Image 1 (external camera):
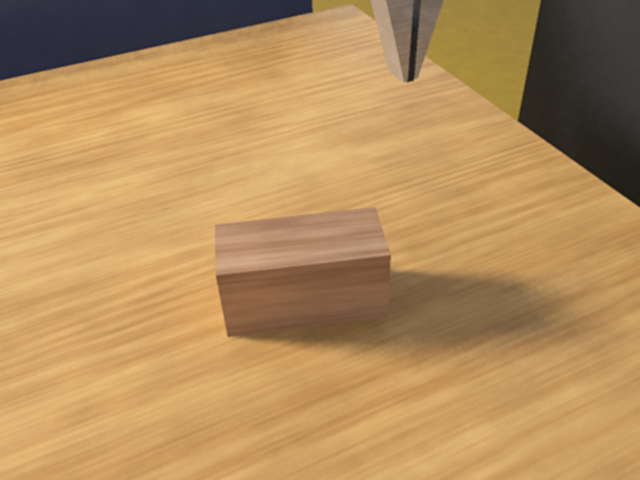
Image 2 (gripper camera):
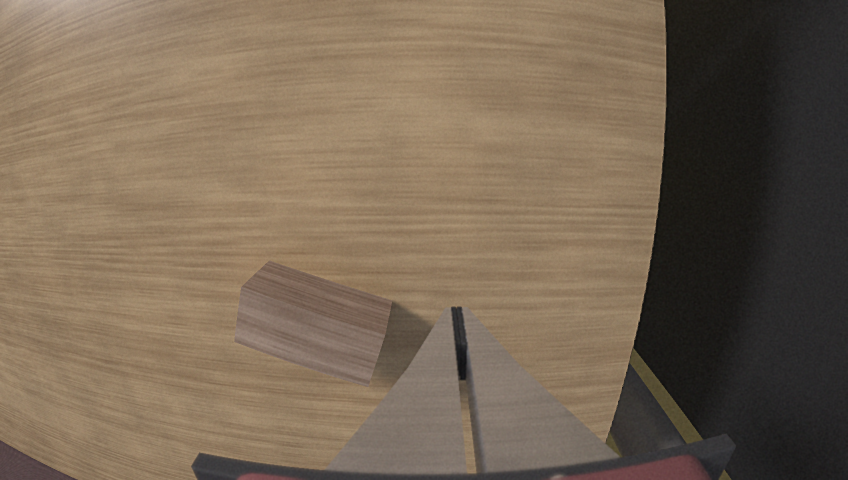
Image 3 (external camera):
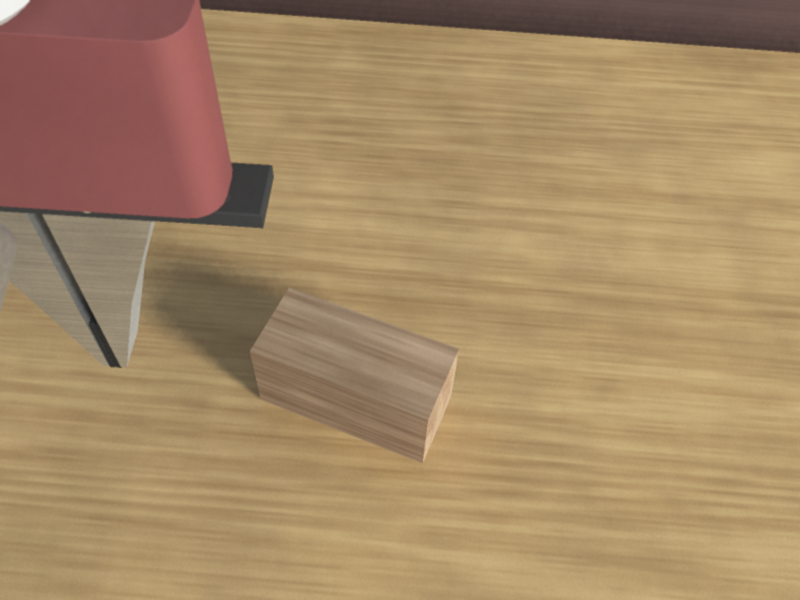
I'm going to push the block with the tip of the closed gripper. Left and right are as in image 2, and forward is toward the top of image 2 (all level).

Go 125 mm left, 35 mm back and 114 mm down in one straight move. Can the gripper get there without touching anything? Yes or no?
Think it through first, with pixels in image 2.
Path of the gripper's tip: (456, 323) to (273, 288)
Height above the table: 100 mm to -13 mm
After 86 mm, a finger hits the block at (329, 317).
Answer: No
